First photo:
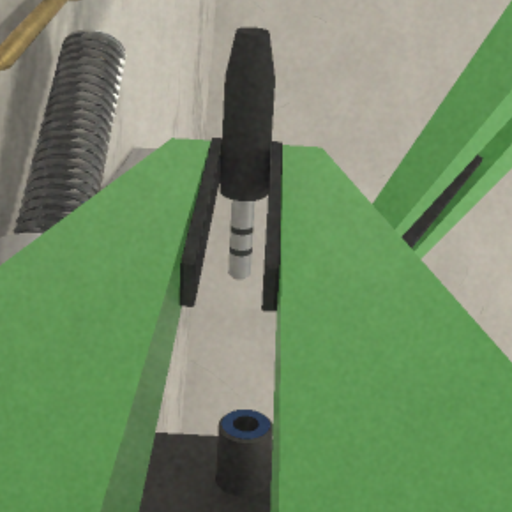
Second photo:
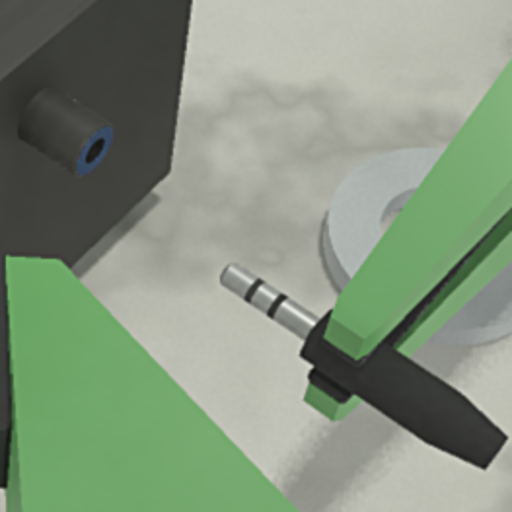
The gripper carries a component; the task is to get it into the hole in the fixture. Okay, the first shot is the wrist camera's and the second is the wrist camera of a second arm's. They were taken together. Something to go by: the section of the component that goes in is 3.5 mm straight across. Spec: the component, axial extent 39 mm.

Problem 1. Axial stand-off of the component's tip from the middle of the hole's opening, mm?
24.4 mm
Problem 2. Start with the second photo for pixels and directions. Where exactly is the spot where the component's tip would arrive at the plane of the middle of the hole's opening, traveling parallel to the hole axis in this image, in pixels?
(80, 174)
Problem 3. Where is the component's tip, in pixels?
(225, 271)
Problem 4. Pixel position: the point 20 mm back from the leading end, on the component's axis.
(358, 360)
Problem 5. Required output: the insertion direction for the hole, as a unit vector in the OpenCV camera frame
[-0.74, -0.52, 0.43]
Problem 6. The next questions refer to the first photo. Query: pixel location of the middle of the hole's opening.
(245, 423)
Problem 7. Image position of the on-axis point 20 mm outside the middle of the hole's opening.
(252, 311)
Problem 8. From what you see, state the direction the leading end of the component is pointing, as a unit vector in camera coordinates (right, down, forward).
[-0.07, 0.96, 0.28]
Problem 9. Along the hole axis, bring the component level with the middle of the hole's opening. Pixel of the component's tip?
(231, 412)
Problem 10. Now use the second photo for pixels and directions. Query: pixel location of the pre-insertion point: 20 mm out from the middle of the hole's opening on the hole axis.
(213, 228)
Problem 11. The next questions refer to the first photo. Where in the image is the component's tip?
(239, 276)
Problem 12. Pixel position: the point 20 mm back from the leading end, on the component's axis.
(245, 154)
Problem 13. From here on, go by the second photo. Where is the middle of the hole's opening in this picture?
(94, 150)
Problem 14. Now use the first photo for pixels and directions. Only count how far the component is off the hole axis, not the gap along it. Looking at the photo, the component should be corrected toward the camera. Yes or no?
Yes
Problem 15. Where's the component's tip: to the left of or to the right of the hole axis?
Left
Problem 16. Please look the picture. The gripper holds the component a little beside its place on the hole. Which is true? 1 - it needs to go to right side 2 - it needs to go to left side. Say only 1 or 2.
1
